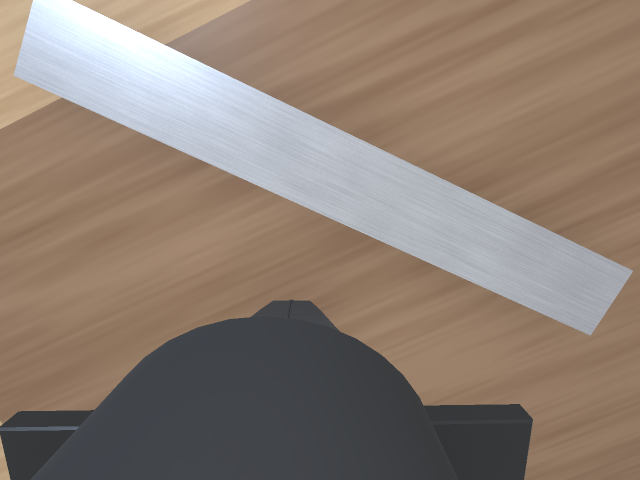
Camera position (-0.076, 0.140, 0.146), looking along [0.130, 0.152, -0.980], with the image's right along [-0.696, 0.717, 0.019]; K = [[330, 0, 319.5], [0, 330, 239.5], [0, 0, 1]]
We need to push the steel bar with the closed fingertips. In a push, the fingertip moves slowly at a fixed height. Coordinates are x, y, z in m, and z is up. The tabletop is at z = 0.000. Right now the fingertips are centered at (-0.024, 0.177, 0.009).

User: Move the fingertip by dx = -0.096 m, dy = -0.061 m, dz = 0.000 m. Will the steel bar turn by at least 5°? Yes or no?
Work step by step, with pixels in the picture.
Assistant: The push goes from (291, 316) to (348, 41).
In the picture, it goes mostly up.
The center of mass is at (344, 180).
The push's line passes left of the center of mass.
Pushing up, left of the center of mass, turns it clockwise.
Answer: Yes

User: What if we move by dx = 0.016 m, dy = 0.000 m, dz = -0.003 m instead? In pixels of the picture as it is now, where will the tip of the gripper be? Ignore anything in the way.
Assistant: (268, 337)

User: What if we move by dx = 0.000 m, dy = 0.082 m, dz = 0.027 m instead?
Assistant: (436, 476)

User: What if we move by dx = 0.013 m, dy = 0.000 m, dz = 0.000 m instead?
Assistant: (272, 336)
